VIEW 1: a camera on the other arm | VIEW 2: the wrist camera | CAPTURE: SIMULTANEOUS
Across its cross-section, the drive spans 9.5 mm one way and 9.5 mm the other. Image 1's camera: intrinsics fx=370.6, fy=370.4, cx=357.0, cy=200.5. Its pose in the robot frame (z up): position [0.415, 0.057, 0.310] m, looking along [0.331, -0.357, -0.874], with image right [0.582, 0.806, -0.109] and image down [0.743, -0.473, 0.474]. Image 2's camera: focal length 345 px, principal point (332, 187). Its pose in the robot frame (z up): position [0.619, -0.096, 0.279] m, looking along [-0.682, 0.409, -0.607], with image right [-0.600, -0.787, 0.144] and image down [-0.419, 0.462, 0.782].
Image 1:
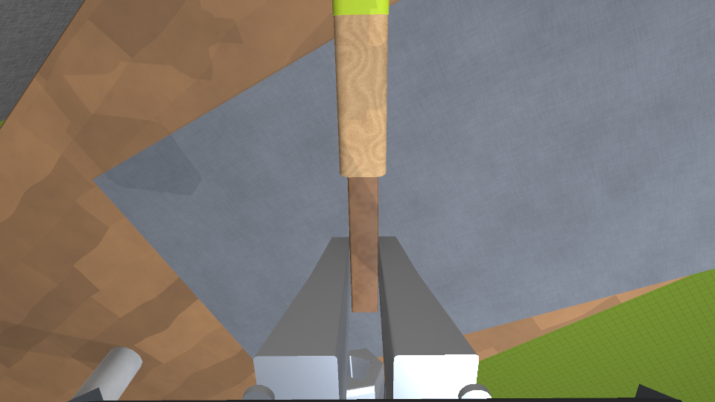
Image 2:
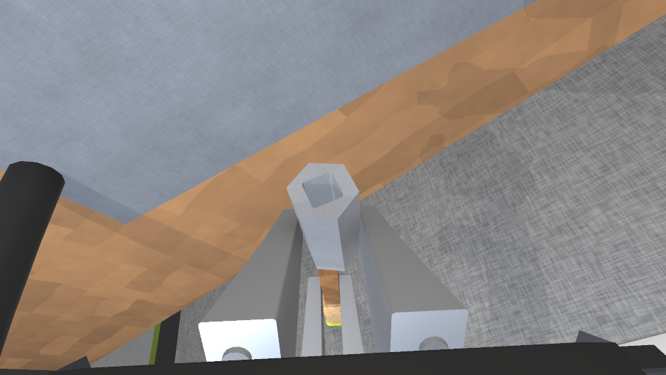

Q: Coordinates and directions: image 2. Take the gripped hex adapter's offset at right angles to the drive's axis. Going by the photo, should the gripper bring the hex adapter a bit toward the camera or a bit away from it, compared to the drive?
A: A bit away from the camera, 3.3 mm.
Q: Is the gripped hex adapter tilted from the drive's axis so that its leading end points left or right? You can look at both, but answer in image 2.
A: Right
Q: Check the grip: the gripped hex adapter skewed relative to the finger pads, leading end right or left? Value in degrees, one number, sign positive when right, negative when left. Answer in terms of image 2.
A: 3.7
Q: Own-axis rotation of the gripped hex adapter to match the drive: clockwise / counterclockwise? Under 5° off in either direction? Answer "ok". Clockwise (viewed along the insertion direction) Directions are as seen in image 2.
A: Clockwise
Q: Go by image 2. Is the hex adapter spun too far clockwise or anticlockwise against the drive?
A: anticlockwise
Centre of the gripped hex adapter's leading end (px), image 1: (356, 367)
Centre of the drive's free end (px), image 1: (364, 303)
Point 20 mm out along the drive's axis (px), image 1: (365, 344)
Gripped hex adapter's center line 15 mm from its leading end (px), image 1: (358, 394)
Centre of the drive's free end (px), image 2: (328, 266)
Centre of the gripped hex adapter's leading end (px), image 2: (333, 247)
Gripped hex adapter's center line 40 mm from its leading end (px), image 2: (323, 197)
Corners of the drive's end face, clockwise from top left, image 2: (318, 257), (337, 256), (338, 275), (318, 276)
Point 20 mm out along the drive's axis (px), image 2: (325, 249)
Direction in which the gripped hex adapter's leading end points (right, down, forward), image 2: [0.08, 0.53, 0.84]
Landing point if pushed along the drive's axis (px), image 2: (336, 271)
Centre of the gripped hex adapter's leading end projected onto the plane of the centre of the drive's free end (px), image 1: (354, 309)
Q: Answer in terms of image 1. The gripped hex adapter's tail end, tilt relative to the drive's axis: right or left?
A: Right
